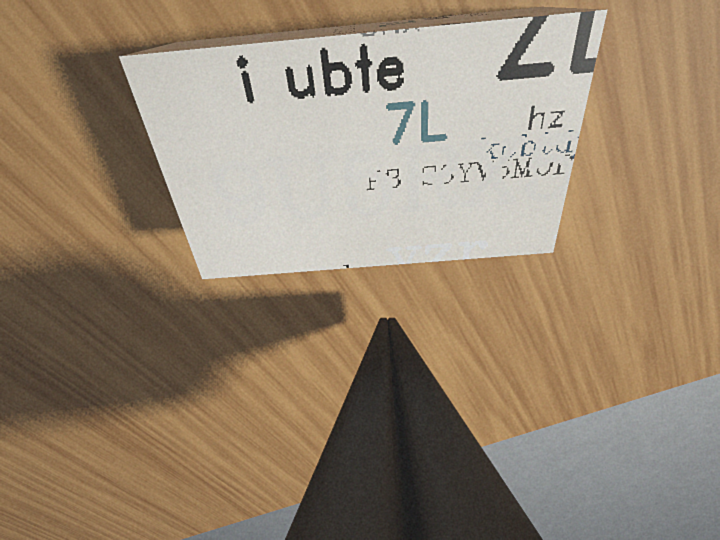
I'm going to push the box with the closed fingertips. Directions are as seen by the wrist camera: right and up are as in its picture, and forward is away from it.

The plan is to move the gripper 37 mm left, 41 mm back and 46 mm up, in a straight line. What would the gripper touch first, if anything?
The box

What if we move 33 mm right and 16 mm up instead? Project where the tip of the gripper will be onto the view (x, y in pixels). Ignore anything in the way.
[485, 282]

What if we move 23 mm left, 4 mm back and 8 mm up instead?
[316, 309]
